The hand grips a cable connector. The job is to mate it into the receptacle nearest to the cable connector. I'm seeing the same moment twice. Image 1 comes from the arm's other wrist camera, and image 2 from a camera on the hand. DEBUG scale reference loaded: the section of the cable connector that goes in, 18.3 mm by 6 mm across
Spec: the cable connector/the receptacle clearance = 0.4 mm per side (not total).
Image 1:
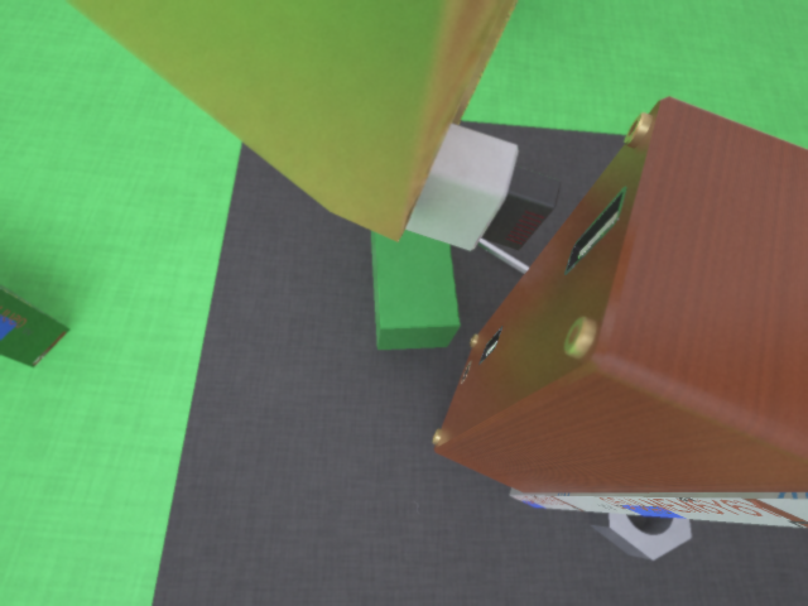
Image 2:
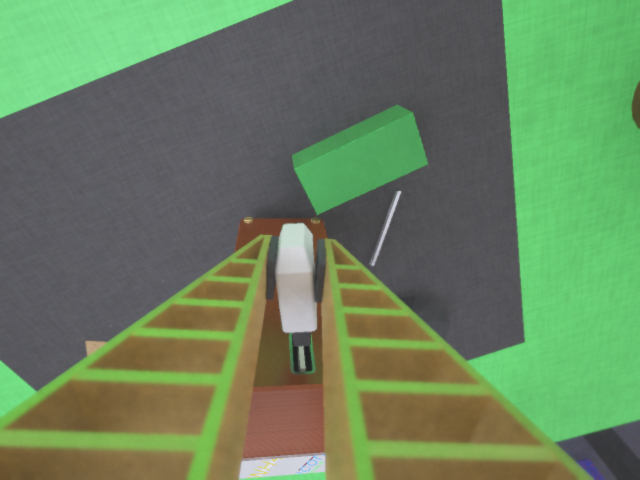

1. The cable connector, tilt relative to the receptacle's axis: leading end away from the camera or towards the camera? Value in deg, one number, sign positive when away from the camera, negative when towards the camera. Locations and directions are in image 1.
6
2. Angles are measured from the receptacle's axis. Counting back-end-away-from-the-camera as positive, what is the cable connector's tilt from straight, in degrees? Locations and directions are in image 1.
-6 degrees
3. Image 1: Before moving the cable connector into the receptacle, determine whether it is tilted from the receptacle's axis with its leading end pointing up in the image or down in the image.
Up
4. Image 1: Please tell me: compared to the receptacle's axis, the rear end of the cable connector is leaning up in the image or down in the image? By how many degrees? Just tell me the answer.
Down, 4°
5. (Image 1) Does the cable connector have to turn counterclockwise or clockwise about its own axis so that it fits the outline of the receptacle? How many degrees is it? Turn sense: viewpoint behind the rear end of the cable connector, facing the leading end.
Counterclockwise, 5°
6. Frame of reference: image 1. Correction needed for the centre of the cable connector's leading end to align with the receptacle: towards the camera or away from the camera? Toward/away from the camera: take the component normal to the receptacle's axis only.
Towards
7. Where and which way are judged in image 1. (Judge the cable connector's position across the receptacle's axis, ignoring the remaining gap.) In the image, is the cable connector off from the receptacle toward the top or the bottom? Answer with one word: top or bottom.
bottom
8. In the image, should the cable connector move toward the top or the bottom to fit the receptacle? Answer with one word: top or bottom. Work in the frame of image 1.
top
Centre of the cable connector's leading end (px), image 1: (538, 218)
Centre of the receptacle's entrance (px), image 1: (592, 234)
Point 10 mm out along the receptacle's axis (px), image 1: (542, 213)
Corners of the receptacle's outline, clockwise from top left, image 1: (624, 189), (615, 220), (566, 272), (574, 246)
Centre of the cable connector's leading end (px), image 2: (302, 327)
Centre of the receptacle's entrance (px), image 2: (301, 351)
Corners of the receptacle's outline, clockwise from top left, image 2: (291, 333), (308, 333), (313, 371), (293, 372)
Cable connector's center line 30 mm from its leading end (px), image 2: (295, 259)
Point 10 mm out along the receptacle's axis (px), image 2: (302, 331)
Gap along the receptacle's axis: 10.0 mm
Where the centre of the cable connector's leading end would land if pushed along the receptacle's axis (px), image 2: (301, 347)
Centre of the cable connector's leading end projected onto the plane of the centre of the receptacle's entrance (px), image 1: (588, 239)
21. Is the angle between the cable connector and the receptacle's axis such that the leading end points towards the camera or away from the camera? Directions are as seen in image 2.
Away
